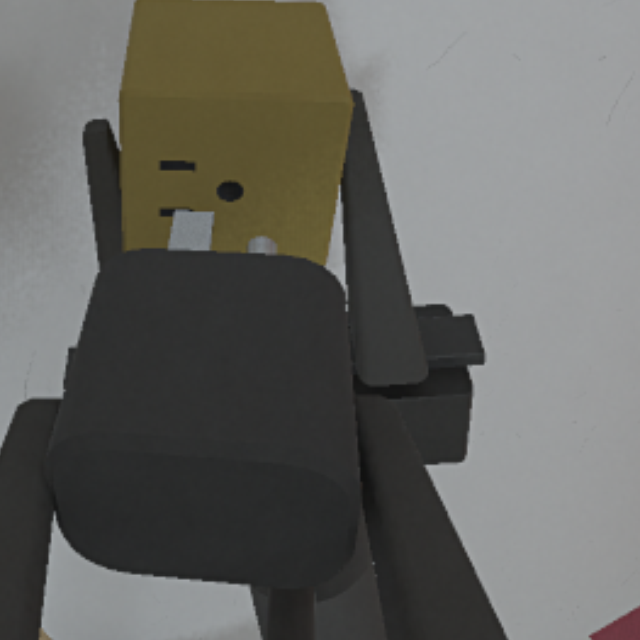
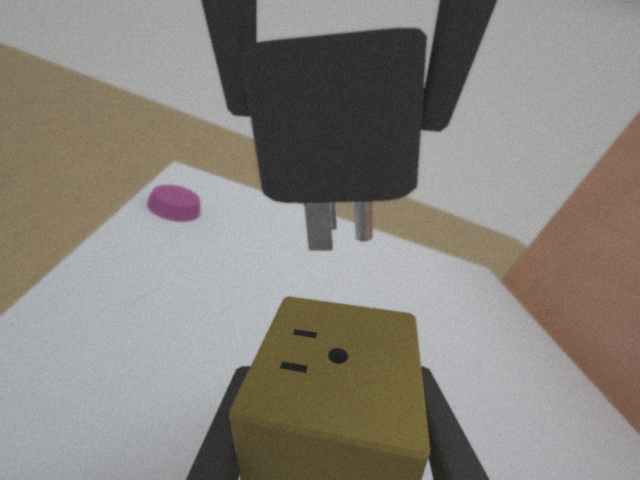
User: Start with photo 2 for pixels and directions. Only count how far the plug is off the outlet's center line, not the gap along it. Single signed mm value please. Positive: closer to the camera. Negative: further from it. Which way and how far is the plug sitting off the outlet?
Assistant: -13.0
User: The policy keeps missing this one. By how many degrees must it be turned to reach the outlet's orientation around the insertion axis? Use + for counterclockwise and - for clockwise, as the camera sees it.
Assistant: -4°
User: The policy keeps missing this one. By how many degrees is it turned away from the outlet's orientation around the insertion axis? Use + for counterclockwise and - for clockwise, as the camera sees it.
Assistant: 4°
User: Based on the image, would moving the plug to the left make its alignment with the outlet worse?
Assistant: No
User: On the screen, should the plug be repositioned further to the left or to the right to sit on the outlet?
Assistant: It should be repositioned further to the left.
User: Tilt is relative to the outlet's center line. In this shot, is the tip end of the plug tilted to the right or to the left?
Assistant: It's tilted to the right.
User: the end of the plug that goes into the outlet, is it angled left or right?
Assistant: right
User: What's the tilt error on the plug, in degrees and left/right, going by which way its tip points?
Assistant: 5° right
